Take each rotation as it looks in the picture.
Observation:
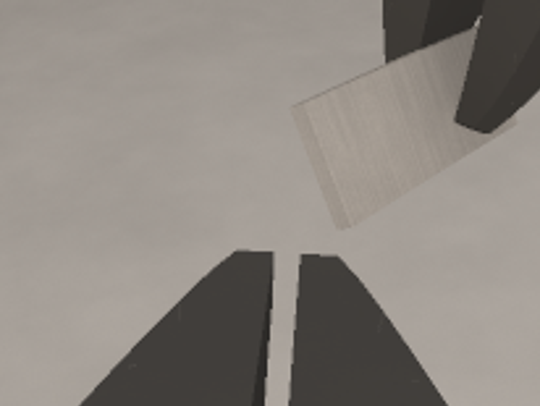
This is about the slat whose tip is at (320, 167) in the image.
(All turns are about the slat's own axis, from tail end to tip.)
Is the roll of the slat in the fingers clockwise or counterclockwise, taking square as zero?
counterclockwise

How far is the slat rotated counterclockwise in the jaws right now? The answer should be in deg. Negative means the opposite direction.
31.2
